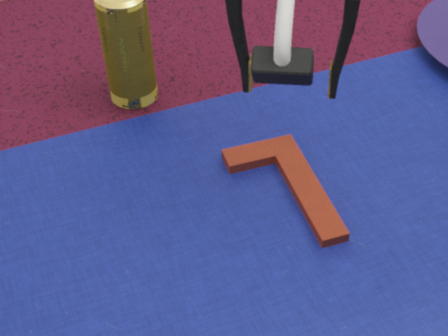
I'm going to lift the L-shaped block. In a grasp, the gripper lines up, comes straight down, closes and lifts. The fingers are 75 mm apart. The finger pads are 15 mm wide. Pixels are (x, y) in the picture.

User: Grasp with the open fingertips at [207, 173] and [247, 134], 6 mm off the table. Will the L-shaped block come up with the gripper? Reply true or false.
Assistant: false
